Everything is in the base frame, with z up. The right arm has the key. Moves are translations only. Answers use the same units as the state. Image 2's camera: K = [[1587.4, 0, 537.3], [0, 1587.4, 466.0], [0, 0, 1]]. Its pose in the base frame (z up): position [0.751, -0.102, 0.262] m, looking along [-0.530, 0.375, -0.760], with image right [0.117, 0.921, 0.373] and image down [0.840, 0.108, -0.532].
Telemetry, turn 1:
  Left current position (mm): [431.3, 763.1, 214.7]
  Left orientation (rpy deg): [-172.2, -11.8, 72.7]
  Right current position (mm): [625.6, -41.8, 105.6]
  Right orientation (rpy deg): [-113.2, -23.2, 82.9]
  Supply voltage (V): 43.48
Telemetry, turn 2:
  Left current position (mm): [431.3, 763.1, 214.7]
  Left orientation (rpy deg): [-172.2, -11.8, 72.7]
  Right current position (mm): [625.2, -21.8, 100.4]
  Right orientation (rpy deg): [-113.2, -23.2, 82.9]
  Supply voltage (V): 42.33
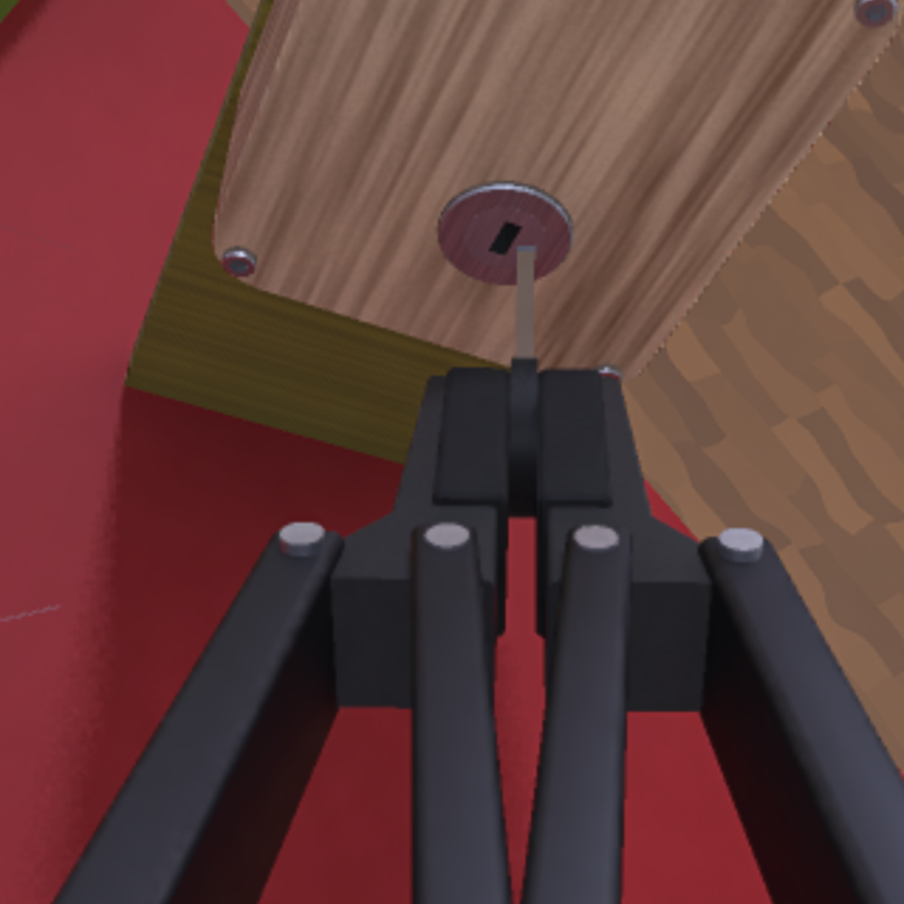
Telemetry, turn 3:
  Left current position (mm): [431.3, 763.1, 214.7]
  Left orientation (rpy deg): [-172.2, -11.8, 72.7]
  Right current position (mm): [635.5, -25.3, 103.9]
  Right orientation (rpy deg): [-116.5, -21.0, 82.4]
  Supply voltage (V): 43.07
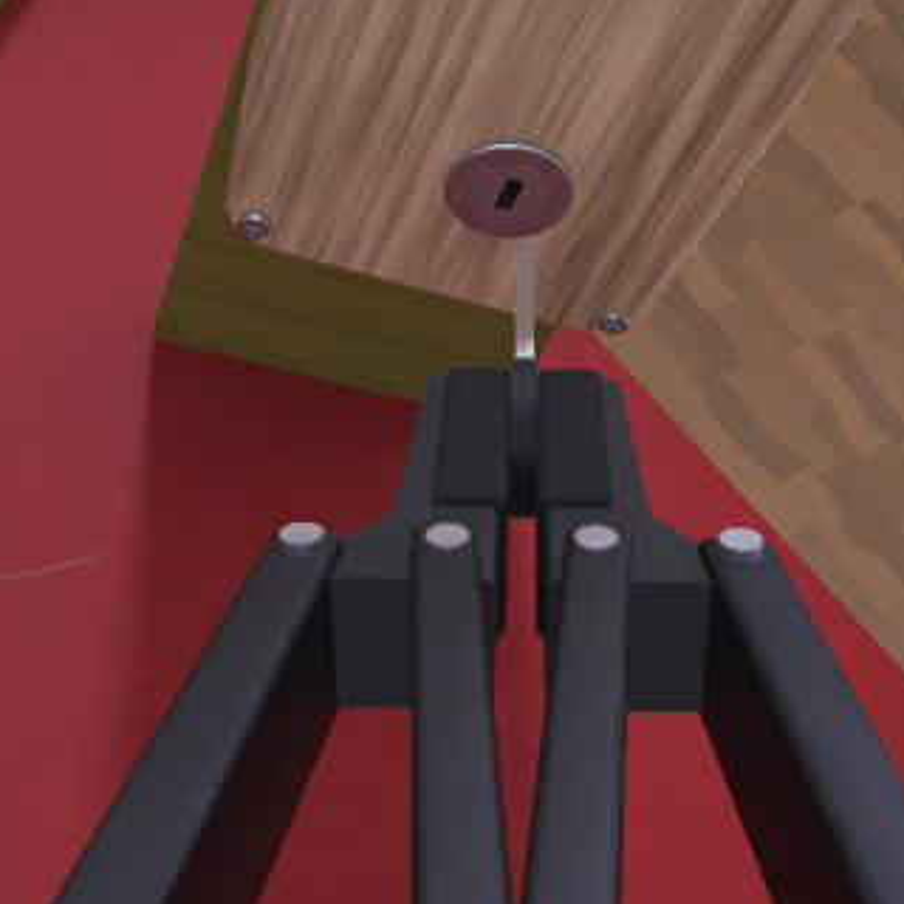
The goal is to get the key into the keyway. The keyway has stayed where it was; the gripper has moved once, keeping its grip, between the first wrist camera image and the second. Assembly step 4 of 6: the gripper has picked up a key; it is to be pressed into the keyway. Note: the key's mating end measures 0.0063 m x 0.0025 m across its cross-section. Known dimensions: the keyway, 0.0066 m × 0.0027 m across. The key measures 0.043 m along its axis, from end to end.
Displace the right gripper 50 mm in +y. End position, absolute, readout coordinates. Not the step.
[635.5, 24.7, 103.9]
